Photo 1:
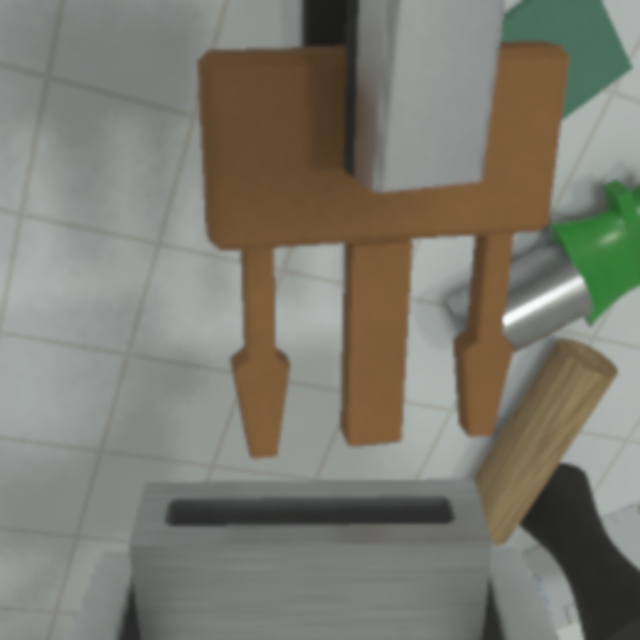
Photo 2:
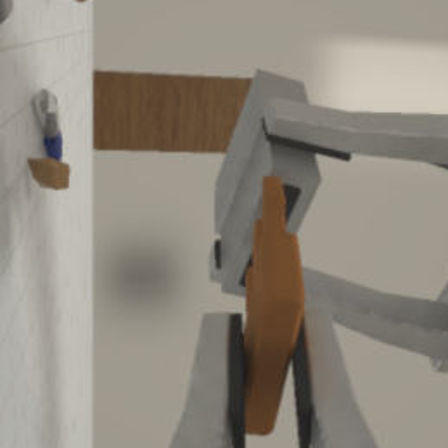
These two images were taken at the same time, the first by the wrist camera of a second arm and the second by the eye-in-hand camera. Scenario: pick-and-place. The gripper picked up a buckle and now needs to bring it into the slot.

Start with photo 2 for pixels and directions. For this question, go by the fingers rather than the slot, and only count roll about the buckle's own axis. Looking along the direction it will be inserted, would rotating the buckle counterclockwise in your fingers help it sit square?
Yes

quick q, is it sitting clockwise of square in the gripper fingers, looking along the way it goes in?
yes

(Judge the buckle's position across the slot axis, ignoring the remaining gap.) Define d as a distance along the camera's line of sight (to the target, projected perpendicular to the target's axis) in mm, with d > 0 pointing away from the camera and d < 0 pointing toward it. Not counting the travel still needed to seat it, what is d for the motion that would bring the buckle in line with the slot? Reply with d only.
8.9

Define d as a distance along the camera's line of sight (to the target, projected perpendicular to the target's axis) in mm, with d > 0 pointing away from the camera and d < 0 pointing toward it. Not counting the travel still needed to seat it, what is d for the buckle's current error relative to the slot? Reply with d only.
-8.9

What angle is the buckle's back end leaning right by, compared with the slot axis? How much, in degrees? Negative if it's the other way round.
-1.8

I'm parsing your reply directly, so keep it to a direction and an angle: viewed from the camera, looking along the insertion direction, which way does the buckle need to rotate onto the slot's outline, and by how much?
clockwise 10.7°

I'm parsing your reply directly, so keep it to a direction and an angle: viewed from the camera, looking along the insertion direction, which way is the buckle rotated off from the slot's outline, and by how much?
counterclockwise 10.7°

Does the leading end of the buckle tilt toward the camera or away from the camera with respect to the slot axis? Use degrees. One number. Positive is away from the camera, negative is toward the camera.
1.7

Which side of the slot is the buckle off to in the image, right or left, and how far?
Left, 1.2 mm

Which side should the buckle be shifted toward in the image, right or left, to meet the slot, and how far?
Right, 1.2 mm

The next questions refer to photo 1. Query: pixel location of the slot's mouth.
[309, 511]

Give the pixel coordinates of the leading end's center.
[370, 438]

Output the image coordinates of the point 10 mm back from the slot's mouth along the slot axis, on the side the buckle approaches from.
[308, 441]

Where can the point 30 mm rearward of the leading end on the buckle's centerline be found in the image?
[379, 197]

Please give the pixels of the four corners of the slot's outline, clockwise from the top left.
[169, 498], [449, 495], [456, 523], [163, 526]

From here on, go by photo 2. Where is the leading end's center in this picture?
[262, 229]

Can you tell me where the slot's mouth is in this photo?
[268, 239]

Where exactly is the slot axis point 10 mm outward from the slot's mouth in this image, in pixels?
[271, 264]

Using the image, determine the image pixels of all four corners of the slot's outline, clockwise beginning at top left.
[281, 182], [302, 188], [256, 289], [237, 285]

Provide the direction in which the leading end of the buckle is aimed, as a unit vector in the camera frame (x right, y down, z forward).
[-0.01, -0.53, 0.85]

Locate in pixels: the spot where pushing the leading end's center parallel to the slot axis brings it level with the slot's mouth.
[261, 212]

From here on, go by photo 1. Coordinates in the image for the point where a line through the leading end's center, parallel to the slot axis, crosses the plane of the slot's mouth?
[369, 487]

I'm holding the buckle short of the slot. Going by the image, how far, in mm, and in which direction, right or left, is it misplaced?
7.4 mm, right

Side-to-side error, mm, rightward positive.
7.4 mm
